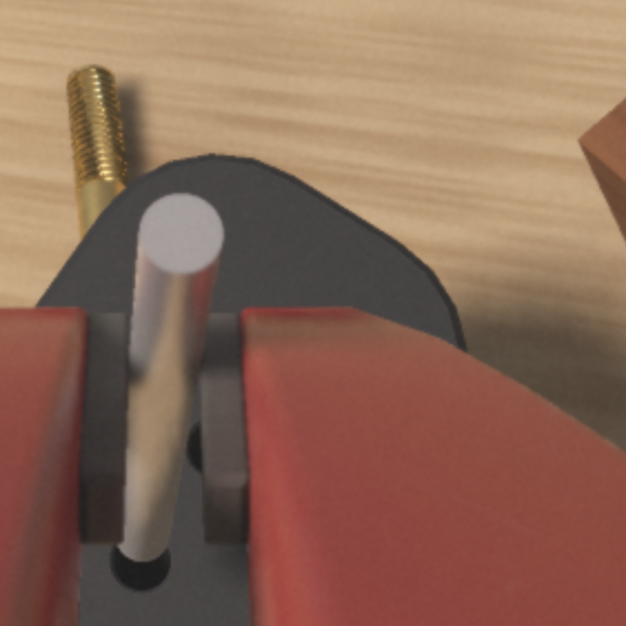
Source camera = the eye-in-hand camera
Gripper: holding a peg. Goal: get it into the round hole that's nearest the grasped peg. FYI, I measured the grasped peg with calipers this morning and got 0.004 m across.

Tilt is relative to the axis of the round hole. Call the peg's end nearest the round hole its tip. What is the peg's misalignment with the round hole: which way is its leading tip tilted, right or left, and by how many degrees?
Left, 2 degrees

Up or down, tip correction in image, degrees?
Up 2°

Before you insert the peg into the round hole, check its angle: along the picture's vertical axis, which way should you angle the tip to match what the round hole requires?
Up

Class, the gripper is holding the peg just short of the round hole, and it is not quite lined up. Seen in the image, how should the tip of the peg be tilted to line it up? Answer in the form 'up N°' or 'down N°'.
up 2°
